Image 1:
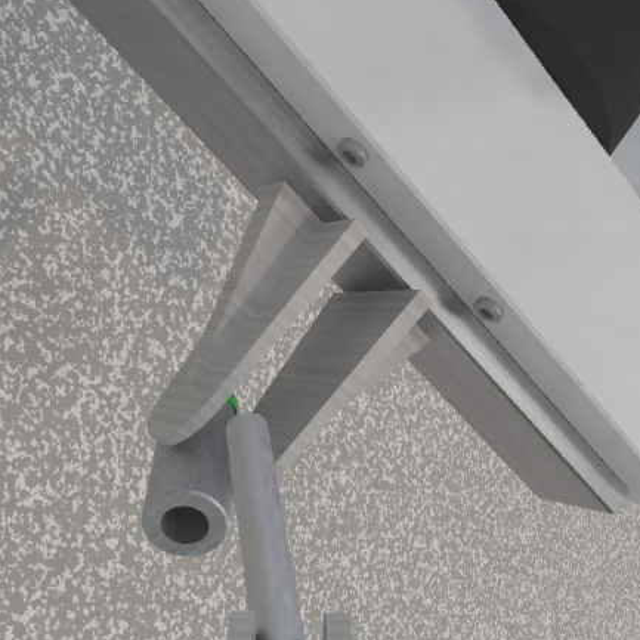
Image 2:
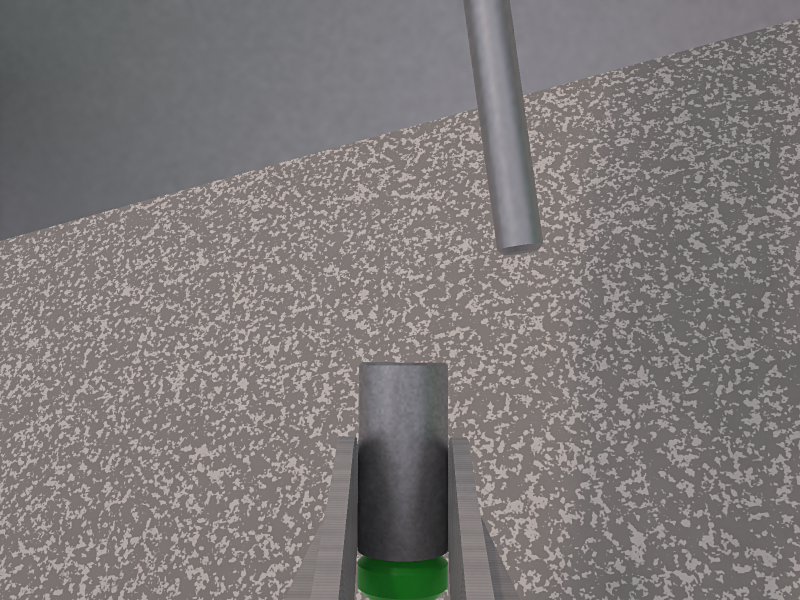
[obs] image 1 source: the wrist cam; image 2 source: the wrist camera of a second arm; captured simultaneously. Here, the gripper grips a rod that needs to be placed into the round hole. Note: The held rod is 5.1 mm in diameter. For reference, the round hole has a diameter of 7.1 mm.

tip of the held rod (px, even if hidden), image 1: [246, 425]

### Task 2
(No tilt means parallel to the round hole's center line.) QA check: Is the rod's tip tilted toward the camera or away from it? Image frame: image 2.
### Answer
The tip is tilted 4° away from the camera.

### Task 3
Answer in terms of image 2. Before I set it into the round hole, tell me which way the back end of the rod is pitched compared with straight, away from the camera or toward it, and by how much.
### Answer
Toward the camera by 4°
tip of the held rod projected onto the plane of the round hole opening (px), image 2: [521, 363]
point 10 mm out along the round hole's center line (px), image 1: [178, 572]
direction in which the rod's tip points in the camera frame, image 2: [0.13, 0.99, -0.03]
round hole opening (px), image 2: [403, 362]
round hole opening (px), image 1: [184, 525]
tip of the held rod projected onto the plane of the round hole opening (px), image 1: [250, 372]

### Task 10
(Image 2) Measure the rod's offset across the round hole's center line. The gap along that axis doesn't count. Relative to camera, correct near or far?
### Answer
Far
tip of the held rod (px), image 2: [520, 252]

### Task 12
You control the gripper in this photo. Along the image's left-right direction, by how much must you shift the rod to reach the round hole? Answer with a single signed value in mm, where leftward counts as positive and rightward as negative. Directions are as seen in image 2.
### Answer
+15 mm
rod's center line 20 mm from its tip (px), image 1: [263, 542]
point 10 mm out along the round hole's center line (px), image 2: [403, 292]

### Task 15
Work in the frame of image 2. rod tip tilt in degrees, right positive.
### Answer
8

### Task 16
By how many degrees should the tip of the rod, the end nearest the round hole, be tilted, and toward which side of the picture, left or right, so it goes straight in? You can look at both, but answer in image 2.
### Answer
8° to the left
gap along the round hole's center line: 12 mm
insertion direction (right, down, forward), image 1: [0.02, -0.57, 0.82]
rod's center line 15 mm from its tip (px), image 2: [502, 118]

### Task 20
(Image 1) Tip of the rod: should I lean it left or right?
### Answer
Right.

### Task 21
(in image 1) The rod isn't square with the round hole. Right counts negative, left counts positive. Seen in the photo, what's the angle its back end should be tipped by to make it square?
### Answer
8°
